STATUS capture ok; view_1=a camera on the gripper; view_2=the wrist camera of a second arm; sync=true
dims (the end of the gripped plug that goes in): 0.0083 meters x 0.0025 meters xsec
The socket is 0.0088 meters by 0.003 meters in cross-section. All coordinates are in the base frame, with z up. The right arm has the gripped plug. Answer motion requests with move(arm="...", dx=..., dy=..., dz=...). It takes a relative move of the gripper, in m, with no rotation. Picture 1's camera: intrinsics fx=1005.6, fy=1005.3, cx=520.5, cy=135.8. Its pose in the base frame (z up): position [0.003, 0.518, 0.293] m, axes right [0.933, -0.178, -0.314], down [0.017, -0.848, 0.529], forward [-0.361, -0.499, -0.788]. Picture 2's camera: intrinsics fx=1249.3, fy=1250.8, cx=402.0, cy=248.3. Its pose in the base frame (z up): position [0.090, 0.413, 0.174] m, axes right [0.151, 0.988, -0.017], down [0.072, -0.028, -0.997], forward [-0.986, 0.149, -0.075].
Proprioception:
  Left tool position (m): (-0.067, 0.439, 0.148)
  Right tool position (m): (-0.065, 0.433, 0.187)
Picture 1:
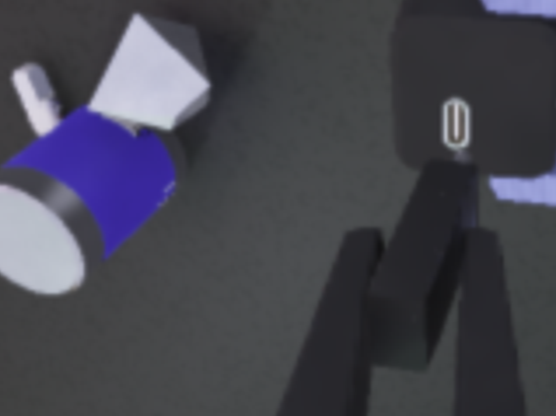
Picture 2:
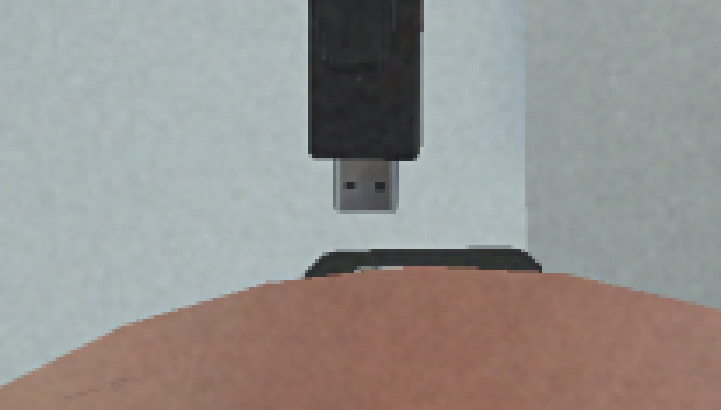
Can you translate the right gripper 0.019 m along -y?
move(arm="right", dx=0.000, dy=-0.019, dz=0.000)
